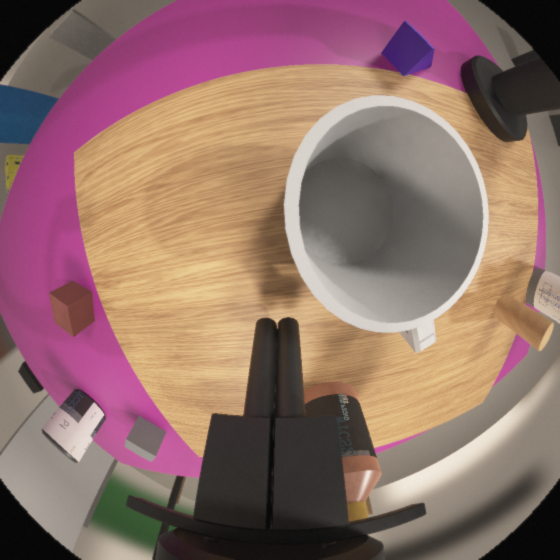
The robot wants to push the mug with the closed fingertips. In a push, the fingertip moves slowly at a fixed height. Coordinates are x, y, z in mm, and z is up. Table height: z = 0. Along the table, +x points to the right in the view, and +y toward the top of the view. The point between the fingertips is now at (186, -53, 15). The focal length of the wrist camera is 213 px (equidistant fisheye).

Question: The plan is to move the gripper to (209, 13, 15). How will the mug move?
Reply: It slides, and turns clockwise by about 20° (seen from above).

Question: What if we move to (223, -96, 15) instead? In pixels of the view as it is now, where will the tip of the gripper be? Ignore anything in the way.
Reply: (327, 375)

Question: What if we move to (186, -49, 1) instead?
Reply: (277, 311)

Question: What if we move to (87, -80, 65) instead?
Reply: (117, 391)
